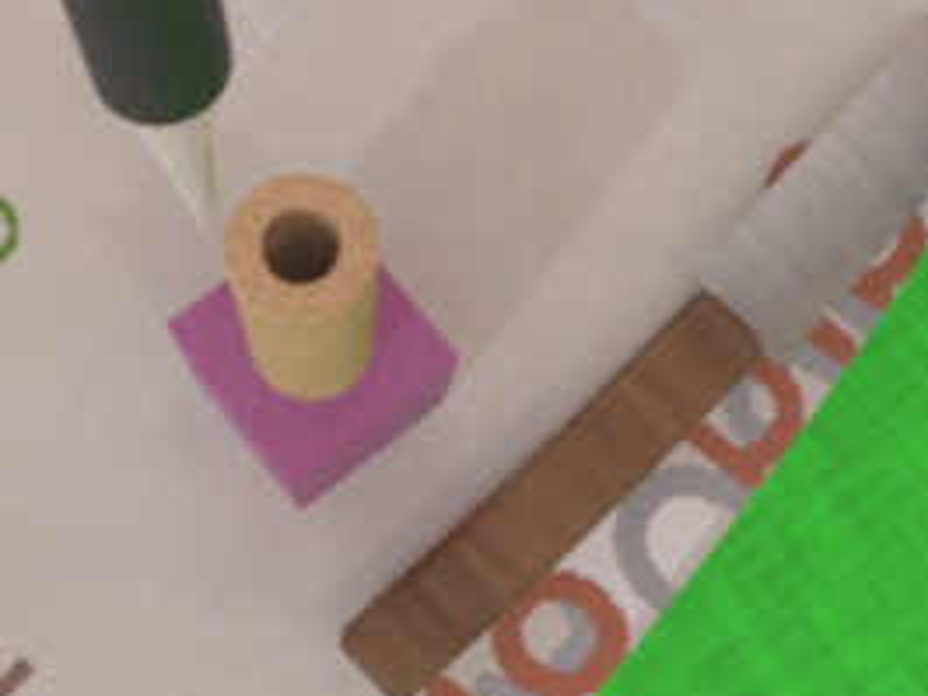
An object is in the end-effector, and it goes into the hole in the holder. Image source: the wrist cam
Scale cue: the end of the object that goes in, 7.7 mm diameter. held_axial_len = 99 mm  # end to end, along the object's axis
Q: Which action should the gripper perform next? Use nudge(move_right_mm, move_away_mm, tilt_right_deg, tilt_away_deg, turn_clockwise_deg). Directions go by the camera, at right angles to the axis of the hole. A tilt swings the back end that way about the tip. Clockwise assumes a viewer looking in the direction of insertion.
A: nudge(8.4, -2.2, 0, -6, 0)
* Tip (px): (209, 223)
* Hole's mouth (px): (300, 246)
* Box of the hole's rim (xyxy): [260, 207, 341, 285]
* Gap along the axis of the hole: 7.1 mm
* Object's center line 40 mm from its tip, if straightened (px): (164, 75)
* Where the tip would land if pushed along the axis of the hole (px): (215, 242)
